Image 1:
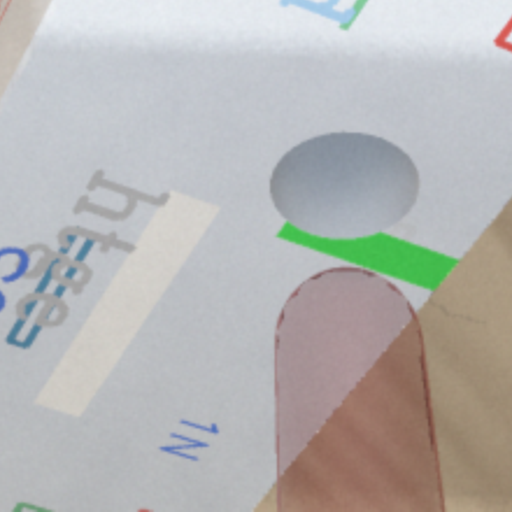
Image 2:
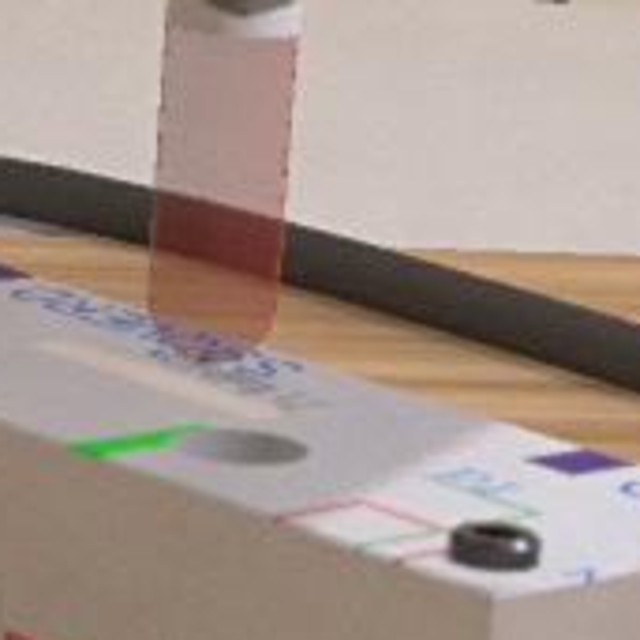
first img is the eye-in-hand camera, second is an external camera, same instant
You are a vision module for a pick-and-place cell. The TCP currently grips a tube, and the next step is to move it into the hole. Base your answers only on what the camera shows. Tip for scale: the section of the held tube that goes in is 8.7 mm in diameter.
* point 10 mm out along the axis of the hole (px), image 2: (250,298)
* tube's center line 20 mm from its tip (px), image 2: (229,58)
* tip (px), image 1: (344,285)
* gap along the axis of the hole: 5.4 mm
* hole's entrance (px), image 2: (239,447)
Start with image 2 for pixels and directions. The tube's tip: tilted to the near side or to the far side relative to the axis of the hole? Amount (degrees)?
0°
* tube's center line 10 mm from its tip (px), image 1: (355,434)
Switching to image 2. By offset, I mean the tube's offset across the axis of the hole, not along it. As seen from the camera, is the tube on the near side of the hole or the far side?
far
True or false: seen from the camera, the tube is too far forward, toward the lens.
False
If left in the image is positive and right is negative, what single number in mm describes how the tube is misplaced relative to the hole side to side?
+2.5 mm
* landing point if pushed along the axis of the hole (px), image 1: (339,217)
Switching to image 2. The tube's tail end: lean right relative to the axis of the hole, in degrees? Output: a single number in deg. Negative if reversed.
0
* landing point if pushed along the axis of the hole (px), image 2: (202,439)
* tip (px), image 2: (208,361)
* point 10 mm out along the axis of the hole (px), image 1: (355,319)
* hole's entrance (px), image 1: (344,186)
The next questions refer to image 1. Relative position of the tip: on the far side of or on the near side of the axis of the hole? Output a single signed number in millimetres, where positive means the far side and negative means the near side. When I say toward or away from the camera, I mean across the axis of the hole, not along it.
+2.7
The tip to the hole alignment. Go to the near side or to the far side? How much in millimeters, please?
near side, 2.7 mm
